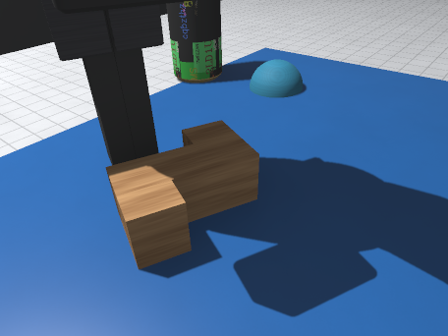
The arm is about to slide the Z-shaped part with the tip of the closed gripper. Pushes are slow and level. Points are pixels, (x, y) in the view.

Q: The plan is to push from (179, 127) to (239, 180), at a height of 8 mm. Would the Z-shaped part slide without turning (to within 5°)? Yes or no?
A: No
